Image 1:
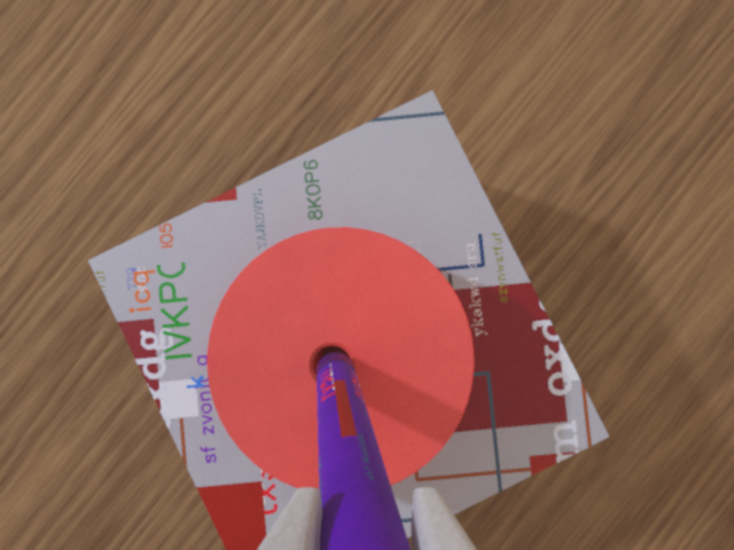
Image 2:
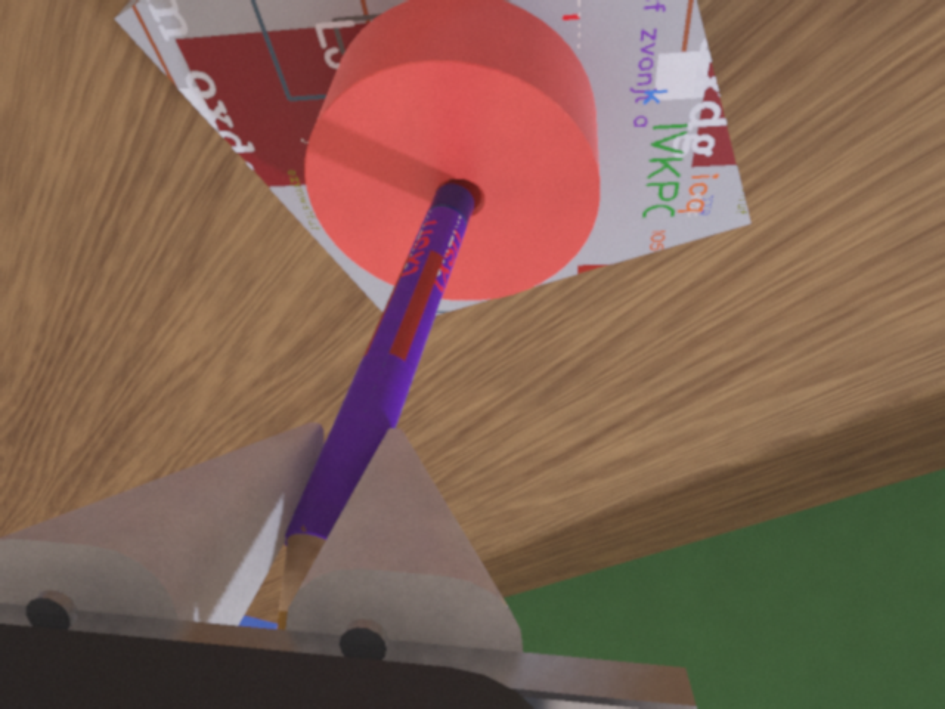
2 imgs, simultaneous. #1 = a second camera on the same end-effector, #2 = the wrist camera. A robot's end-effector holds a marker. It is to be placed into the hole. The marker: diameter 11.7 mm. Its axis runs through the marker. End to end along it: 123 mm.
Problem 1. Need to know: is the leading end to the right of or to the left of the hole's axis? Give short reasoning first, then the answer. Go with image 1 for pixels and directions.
Leading end at (335, 370), hole at (331, 365)
Gap along the axis ≈ 2.2 mm
Pushed straight in, it lands at (335, 369)
Its miss has a component of 3.9 px right
Scale that way ≈ 3.17 px/mm
Offset = 3.9 / 3.17 = 1.2 mm
Final answer: right

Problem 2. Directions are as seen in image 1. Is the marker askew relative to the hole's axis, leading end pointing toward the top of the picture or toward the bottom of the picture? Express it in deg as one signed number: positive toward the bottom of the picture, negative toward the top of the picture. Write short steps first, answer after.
Leading end at (335, 370)
50 mm back along its center line: (345, 432)
If it were straight, that would be at (318, 407)
The difference has a component of 25.8 px toward the bottom of the picture
At about 4.77 px/mm, that's 25.8 / 4.77 = 5.4 mm
Its rear end leans asin(5.4 / 50) = 6° that way, so its leading end points toward the top of the picture
Final answer: -6

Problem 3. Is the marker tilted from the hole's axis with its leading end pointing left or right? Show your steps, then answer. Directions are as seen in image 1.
Leading end at (335, 370)
50 mm back along its center line: (345, 432)
If it were straight, that would be at (318, 407)
The difference has a component of 27.1 px right
At about 4.73 px/mm, that's 27.1 / 4.73 = 5.7 mm
Its rear end leans asin(5.7 / 50) = 7° that way, so its leading end points left
Final answer: left

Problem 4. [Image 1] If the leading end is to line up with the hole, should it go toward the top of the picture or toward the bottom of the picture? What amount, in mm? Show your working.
Leading end at (335, 370), hole at (331, 365)
Gap along the axis ≈ 2.2 mm
Pushed straight in, it lands at (335, 369)
Its miss has a component of 3.7 px toward the bottom of the picture
Scale that way ≈ 3.19 px/mm
Offset = 3.7 / 3.19 = 1.2 mm
Final answer: up, 1.2 mm

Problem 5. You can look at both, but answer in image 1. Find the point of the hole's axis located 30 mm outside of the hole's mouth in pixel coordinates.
(322, 382)

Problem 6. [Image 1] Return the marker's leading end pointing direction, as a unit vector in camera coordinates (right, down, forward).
[-0.11, -0.07, 0.99]

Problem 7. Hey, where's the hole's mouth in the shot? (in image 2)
(460, 198)

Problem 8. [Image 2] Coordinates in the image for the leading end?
(454, 200)

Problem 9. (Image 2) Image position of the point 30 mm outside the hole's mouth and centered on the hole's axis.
(448, 273)

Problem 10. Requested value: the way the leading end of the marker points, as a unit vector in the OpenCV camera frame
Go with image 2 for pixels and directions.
[0.20, -0.71, 0.67]

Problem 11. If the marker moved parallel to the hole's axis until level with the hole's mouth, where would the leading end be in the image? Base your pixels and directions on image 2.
(455, 195)

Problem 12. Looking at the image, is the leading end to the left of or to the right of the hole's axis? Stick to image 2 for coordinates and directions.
left
